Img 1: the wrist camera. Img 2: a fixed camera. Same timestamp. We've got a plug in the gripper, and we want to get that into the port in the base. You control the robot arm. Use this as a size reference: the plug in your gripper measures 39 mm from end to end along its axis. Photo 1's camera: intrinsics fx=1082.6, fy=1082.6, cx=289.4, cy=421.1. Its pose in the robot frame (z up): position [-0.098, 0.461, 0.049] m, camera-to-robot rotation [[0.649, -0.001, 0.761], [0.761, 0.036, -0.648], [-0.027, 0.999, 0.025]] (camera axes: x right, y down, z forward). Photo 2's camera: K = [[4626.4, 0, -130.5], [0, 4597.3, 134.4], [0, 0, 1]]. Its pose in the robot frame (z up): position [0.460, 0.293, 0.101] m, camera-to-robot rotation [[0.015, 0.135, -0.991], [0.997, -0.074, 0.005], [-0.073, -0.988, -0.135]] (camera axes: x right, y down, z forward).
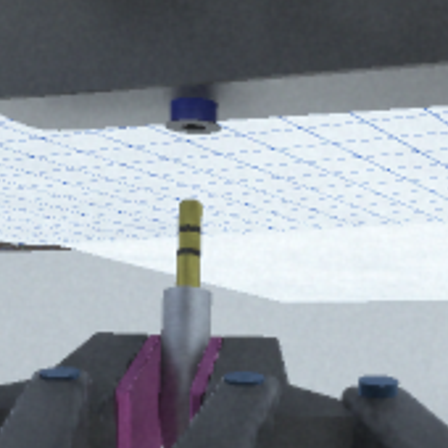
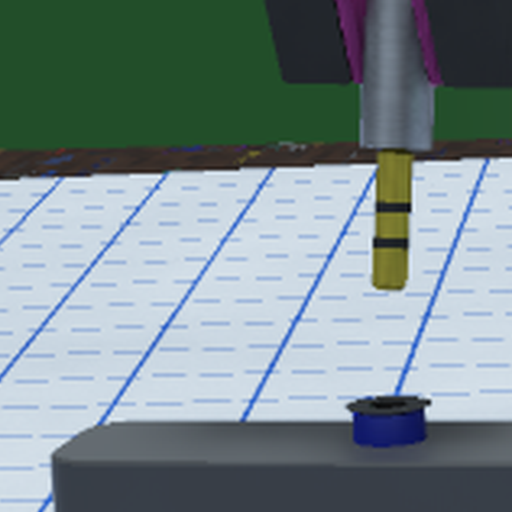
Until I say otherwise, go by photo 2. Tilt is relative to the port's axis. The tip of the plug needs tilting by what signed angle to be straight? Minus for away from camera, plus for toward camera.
-9°

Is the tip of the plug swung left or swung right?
It's swung left.

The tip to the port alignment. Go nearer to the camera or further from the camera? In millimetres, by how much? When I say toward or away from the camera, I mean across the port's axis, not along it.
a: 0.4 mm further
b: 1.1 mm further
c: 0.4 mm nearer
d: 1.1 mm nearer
d

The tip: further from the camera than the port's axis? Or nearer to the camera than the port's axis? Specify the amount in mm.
1.1 mm further

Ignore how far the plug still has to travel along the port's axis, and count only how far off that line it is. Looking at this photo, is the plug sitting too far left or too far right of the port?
It's sitting too far right.
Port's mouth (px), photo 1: (193, 127)
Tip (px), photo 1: (190, 201)
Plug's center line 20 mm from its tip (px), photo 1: (185, 333)
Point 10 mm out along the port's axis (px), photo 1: (191, 194)
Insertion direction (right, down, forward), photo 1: [0.03, -1.00, -0.02]
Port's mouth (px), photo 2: (388, 405)
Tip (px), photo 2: (389, 290)
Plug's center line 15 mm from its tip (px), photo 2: (396, 138)
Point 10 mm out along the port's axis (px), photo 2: (382, 305)
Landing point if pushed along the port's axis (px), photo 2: (395, 402)
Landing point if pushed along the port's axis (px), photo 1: (192, 124)
